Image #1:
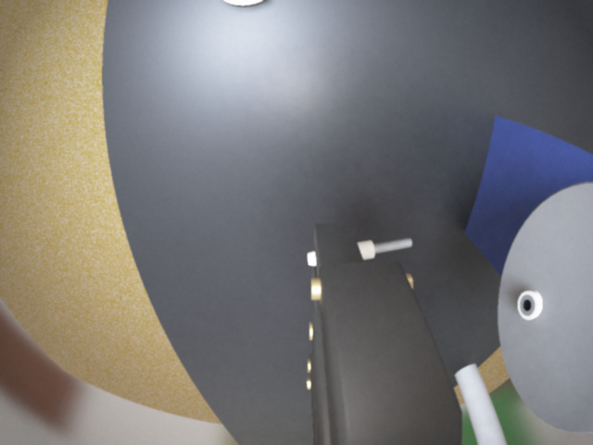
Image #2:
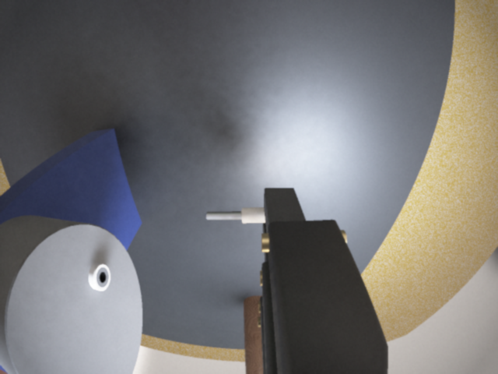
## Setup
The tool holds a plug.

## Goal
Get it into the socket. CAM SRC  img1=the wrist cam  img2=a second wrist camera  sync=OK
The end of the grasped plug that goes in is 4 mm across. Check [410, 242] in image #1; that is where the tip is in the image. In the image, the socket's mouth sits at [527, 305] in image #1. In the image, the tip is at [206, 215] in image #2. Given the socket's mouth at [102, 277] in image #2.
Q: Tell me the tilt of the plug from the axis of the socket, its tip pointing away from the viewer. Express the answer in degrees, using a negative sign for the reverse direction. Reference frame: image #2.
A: 7
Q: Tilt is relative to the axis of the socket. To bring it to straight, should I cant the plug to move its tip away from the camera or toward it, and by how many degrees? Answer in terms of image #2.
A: Tip toward the camera, 7°
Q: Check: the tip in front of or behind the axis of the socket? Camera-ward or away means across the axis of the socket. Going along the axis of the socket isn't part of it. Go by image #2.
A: behind
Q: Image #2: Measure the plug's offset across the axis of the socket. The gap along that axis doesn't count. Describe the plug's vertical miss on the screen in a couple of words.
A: Too far up
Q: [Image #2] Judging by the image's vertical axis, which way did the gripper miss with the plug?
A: Up
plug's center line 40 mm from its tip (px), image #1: [317, 257]
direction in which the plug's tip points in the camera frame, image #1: [0.99, -0.14, 0.05]
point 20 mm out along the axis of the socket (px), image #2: [143, 286]
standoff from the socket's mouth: 37.1 mm
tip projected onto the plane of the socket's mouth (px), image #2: [140, 213]
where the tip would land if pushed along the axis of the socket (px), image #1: [476, 239]
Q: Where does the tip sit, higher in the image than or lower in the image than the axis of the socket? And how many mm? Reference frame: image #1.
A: higher, 31.3 mm
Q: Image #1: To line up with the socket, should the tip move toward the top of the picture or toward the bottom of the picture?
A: down
